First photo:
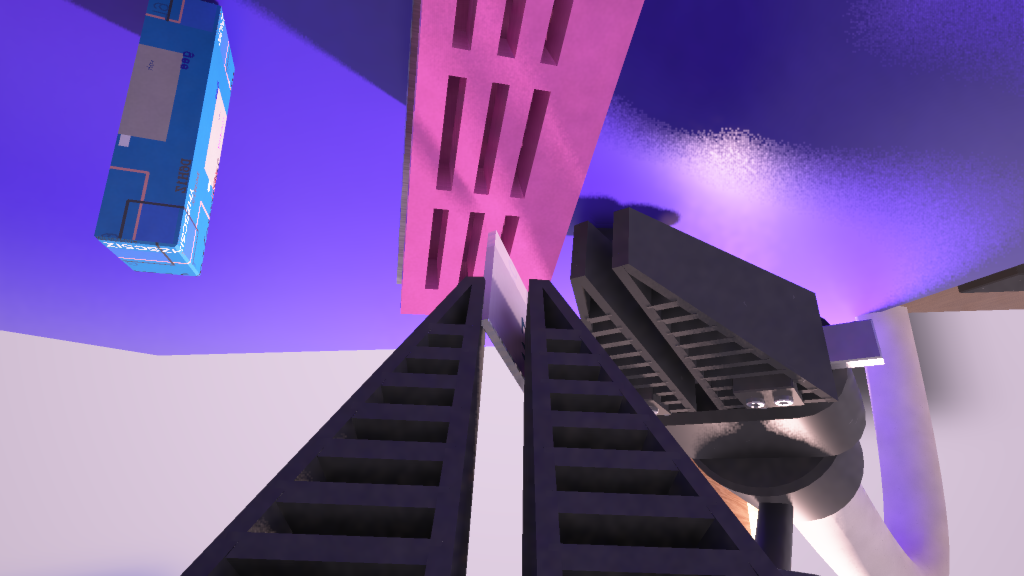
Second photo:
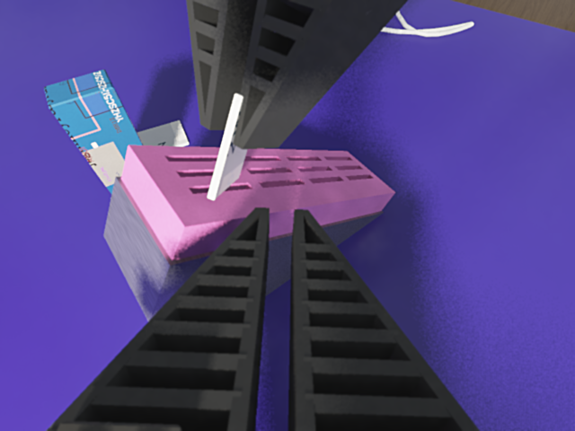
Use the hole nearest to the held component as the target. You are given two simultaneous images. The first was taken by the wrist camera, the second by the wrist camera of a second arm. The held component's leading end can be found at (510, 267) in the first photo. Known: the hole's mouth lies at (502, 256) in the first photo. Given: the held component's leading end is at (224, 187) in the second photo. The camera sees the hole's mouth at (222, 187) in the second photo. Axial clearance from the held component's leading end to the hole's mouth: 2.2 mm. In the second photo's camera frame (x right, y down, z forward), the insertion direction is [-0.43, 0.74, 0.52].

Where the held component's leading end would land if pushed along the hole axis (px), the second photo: (222, 192)
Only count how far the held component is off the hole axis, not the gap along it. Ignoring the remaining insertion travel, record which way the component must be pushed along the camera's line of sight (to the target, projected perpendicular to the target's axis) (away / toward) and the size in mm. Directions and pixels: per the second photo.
Away, 2.6 mm
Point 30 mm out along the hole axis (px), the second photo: (255, 110)
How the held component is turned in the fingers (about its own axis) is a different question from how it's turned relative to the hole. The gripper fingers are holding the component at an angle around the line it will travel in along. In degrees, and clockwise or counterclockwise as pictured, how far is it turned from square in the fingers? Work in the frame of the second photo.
24.8 degrees, counterclockwise
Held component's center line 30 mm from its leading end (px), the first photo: (507, 352)
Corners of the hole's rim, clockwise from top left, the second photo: (187, 187), (248, 182), (253, 188), (193, 194)
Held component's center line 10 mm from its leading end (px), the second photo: (232, 160)
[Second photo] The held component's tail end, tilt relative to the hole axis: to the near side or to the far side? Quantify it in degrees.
Far side, 7.7°
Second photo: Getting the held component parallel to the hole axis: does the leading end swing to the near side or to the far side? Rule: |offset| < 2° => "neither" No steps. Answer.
Far side
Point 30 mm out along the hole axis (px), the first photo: (520, 343)
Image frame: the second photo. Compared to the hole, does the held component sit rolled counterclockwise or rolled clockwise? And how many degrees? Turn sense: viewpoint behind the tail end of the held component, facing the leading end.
Counterclockwise, 33.8°
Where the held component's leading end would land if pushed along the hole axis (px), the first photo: (509, 261)
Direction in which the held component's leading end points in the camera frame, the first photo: [0.02, -0.64, 0.77]
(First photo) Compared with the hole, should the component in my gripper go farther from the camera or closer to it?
It should go closer to the camera.
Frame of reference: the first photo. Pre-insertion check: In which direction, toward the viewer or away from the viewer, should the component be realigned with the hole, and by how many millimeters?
Toward the viewer, 2.2 mm
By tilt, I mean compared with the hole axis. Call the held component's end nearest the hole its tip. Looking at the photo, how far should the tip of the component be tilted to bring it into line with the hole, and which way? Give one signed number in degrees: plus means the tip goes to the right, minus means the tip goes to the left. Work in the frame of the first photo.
-8.8°
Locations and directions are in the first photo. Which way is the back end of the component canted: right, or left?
It's canted left.
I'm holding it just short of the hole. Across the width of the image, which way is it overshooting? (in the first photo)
To the right.
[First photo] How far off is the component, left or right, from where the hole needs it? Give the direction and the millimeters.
1.5 mm right
